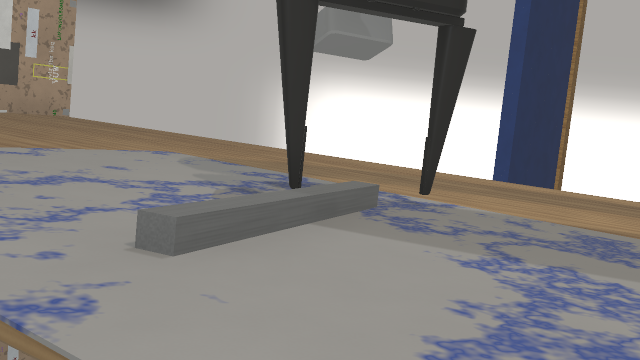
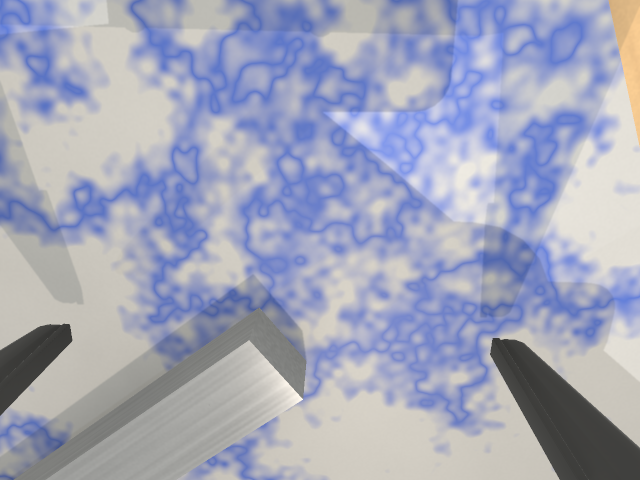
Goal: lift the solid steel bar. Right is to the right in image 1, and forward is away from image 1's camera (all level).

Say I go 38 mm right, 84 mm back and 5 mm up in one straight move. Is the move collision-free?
No
